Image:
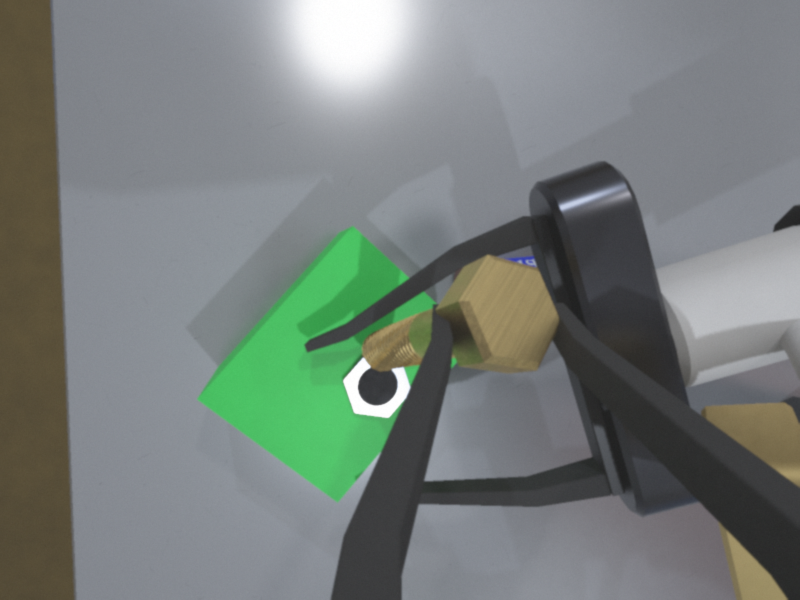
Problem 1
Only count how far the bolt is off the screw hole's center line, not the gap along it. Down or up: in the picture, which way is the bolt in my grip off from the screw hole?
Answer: up

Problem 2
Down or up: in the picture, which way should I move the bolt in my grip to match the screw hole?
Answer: down

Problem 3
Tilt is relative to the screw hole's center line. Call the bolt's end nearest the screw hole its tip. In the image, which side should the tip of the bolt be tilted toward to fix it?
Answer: Right

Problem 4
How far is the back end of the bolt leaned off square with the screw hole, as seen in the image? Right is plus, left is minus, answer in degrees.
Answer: 12°

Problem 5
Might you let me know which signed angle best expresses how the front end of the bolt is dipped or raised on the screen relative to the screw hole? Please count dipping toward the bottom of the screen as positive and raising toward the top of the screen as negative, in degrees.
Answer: +17°

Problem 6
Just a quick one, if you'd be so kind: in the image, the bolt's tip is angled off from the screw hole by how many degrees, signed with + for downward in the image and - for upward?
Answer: +17°

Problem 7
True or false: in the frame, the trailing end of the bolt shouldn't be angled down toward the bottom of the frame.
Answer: False
